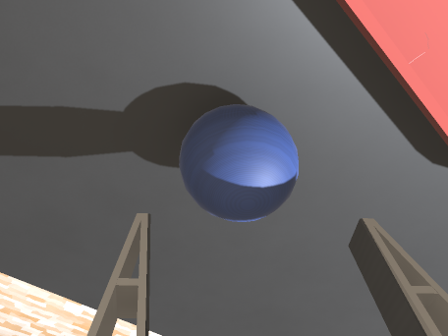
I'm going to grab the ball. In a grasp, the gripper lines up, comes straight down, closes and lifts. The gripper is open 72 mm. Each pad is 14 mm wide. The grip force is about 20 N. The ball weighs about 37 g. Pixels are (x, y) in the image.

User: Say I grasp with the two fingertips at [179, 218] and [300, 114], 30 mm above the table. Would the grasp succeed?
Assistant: Yes
